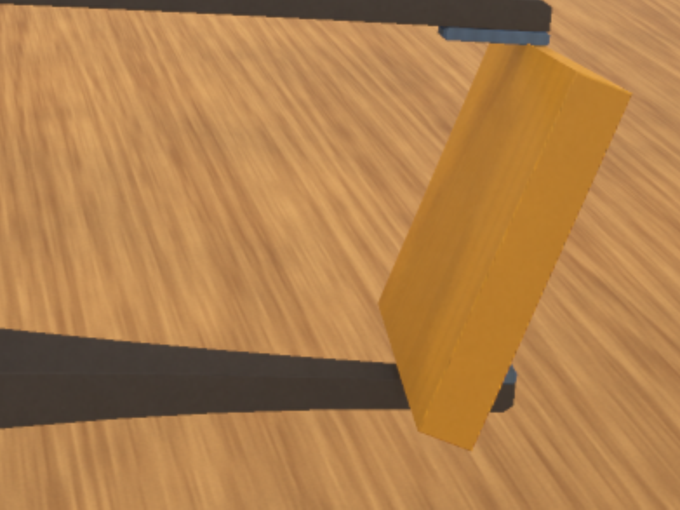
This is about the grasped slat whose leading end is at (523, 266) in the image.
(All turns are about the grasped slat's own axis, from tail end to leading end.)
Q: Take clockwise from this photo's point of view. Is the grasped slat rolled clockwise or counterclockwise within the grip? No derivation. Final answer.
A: clockwise
